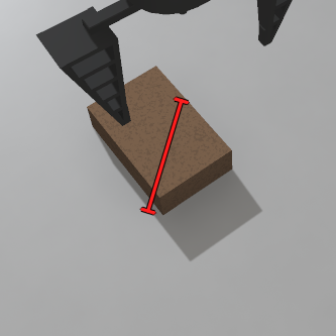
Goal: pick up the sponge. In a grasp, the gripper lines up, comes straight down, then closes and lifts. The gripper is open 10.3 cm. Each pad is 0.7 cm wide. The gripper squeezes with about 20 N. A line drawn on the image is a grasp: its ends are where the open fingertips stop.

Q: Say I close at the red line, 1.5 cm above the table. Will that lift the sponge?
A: No
